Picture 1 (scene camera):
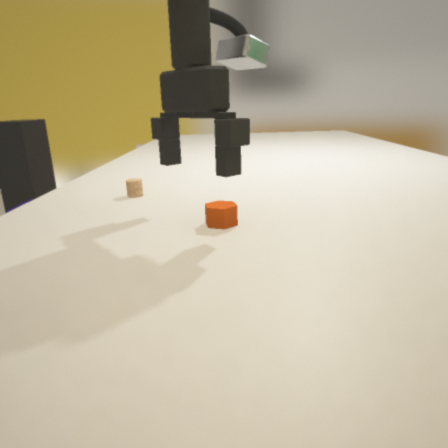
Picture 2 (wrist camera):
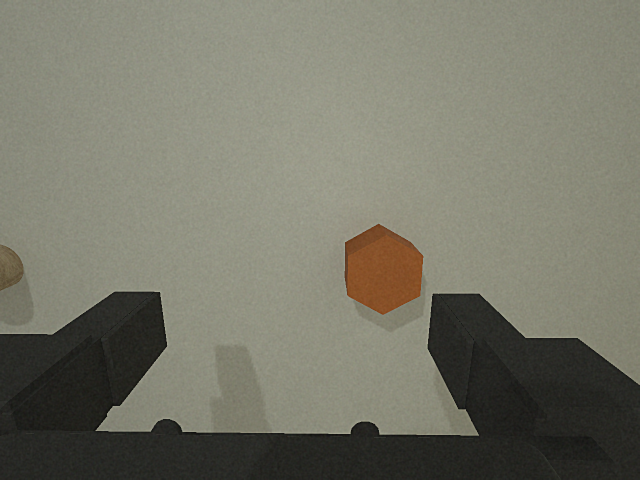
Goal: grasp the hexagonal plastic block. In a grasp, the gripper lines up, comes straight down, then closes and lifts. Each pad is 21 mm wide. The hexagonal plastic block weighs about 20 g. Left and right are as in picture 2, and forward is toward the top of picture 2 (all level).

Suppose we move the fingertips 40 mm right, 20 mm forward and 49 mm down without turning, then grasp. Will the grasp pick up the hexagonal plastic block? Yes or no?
Yes

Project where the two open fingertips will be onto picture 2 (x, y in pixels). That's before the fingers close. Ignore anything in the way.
(288, 232) and (486, 233)

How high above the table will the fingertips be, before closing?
9 mm
